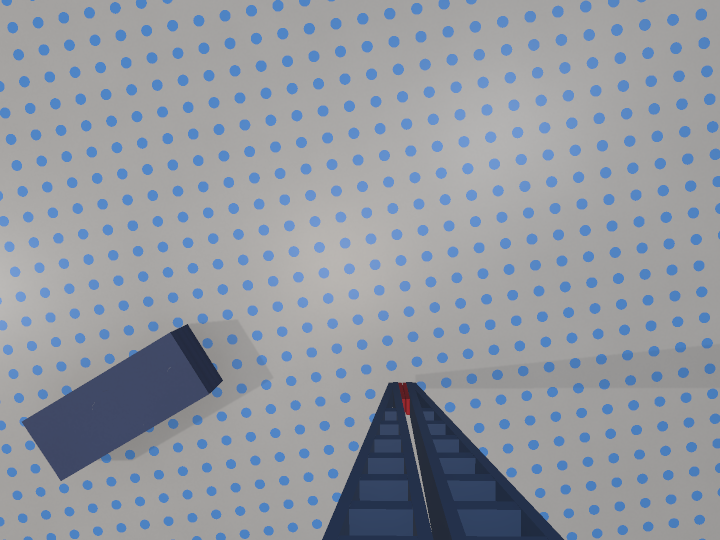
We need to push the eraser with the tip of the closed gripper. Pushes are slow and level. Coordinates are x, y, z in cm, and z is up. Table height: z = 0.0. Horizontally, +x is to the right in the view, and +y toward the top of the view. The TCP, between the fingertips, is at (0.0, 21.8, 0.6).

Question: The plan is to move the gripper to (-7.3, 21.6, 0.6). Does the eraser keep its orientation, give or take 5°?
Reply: Yes
